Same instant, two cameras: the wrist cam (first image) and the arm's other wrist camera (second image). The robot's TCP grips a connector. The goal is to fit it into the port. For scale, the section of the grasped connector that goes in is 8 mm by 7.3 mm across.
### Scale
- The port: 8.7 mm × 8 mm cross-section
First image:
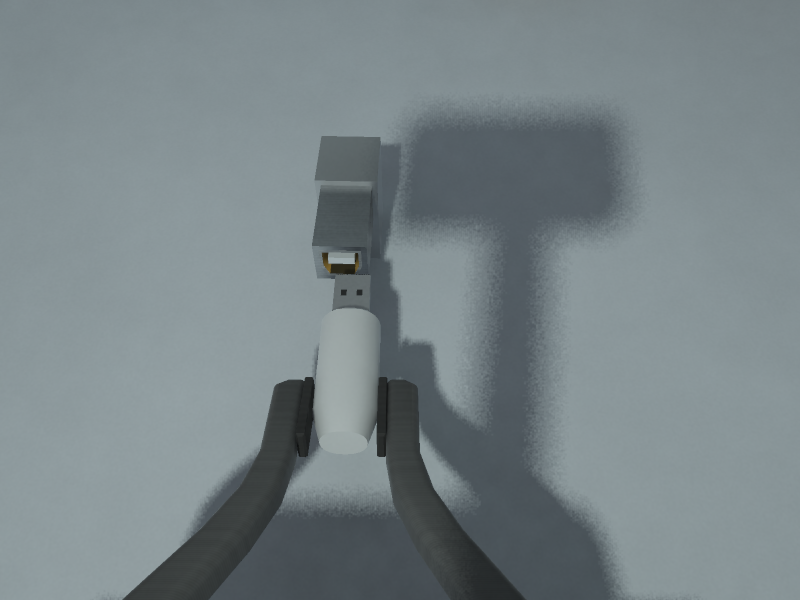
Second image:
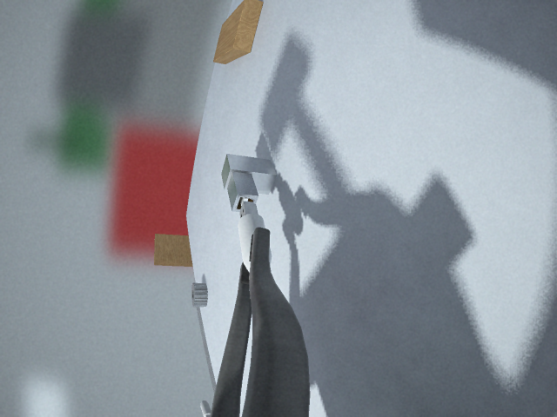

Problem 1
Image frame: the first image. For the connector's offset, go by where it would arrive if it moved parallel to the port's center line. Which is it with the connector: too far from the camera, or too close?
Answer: Too close to the camera, 1.2 mm.
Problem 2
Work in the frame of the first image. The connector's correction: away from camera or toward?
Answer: Away from the camera.
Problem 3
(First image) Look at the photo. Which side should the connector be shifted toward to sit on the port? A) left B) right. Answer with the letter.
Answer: A
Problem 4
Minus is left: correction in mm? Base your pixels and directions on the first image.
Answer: -3.5 mm
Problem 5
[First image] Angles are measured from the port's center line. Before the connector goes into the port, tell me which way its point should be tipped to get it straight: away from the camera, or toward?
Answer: Toward
